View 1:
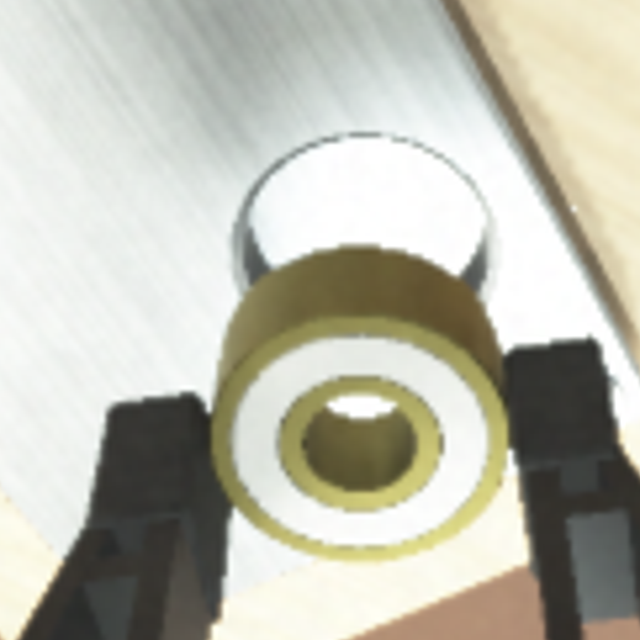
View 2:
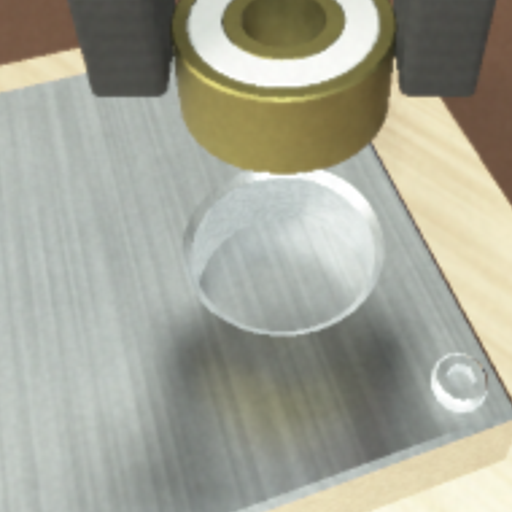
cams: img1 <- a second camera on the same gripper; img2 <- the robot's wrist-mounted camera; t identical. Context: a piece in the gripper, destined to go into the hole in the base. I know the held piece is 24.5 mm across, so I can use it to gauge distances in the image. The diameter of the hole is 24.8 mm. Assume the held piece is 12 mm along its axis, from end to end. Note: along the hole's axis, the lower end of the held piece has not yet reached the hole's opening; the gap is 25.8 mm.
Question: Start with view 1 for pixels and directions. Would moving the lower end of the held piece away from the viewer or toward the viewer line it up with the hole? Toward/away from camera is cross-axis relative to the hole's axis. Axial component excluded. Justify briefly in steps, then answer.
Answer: View 1: leading end at (361, 370), hole at (366, 259)
View 2: leading end at (284, 93), hole at (283, 243)
Let g be the gap along the axis, d the offset away from view 1's camera, and s the offset to the right in view 1
s ≈ -0.2 mm
In view 1 it looks 9.5 mm out along the axis: 0.47 g + 0.88 d = 9.5
In view 2 it looks 17.1 mm out along the axis: 0.57 g - 0.8 d - 0.18 s = 17.1
Solving: g = 25.8 mm, d = -3.0 mm
=> Away
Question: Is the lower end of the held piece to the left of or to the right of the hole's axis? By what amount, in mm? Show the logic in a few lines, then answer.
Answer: Leading end at (361, 370), hole at (366, 259)
Gap along the axis ≈ 25.8 mm
Pushed straight in, it lands at (364, 232)
Its miss has a component of 1.7 px to the left
Scale that way ≈ 10.08 px/mm
Offset = 1.7 / 10.08 = 0.2 mm
=> 0.2 mm left
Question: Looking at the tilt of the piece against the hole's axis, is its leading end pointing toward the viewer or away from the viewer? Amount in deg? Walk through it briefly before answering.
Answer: If it were straight, the piece would be seen about 32° from end-on
It's seen about 32° from end-on
Its back end leans 32 - 32 = 0°
=> 0°
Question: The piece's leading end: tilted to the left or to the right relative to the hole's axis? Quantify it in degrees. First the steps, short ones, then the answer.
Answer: Leading end at (361, 370)
10 mm back along its center line: (360, 435)
If it were straight, that would be at (360, 435)
The difference has a component of 0.0 px to the right
At about 12.33 px/mm, that's 0.0 / 12.33 = 0.0 mm
Its back end leans asin(0.0 / 10) = 0° that way
=> 0°
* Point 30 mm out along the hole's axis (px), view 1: (362, 425)
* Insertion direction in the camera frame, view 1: [-0.01, -0.56, 0.83]
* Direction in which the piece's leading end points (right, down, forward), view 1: [-0.01, -0.56, 0.83]
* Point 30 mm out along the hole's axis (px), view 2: (280, 86)
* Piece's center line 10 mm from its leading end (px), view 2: (283, 29)
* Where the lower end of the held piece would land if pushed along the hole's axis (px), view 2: (286, 225)
